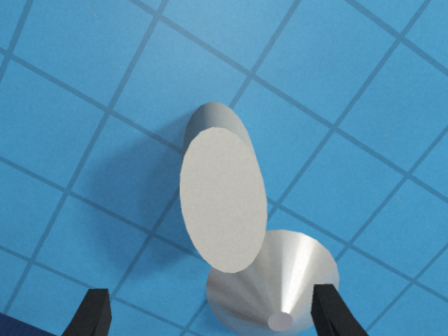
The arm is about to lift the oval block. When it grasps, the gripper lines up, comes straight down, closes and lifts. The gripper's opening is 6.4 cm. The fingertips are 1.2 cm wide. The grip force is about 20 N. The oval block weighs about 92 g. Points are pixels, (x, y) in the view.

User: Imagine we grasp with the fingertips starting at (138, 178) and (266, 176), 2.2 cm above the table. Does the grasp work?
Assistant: Yes
